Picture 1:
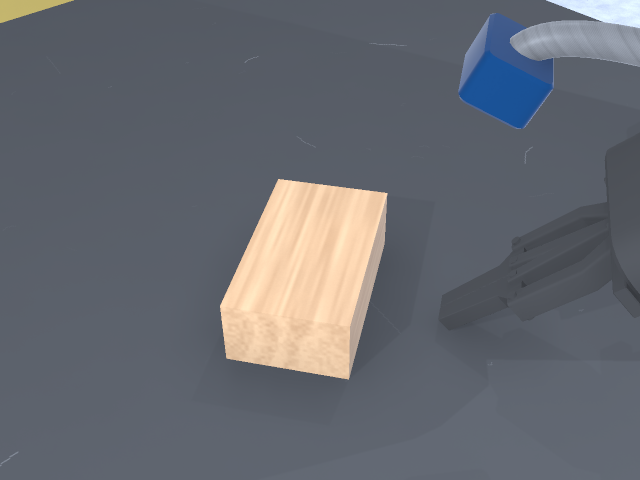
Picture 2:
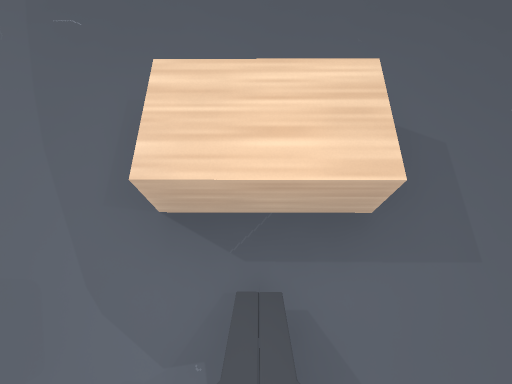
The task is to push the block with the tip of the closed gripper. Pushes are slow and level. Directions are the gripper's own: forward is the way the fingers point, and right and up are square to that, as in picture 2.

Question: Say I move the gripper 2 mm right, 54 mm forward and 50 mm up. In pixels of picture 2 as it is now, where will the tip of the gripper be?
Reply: (263, 148)

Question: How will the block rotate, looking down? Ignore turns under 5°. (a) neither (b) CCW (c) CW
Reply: a
